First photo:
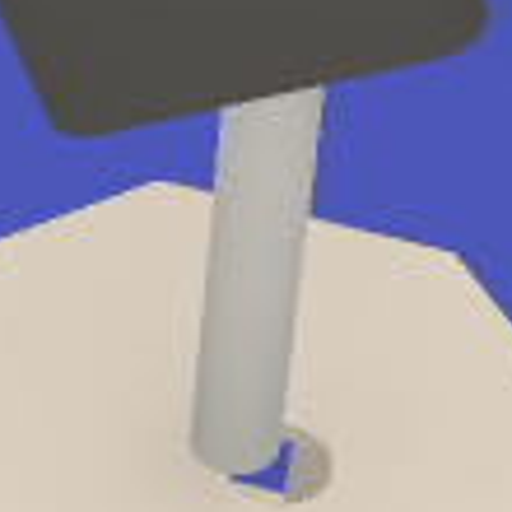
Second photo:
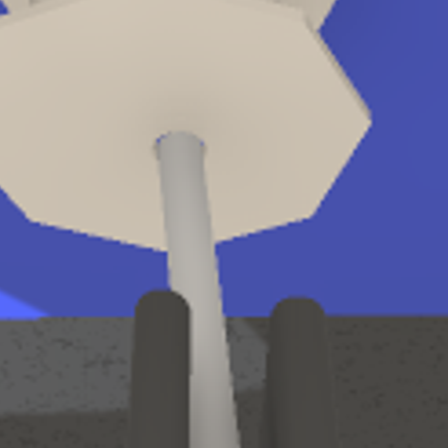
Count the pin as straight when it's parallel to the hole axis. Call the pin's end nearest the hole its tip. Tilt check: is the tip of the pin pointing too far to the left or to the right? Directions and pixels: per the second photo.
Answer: left
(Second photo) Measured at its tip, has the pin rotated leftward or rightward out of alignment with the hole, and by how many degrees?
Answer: Leftward, 7°
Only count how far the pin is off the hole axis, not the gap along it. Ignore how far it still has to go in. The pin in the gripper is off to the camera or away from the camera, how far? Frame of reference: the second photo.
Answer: To the camera, 2.4 mm.
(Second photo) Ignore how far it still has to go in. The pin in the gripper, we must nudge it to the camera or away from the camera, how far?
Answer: Away from the camera, 2.4 mm.
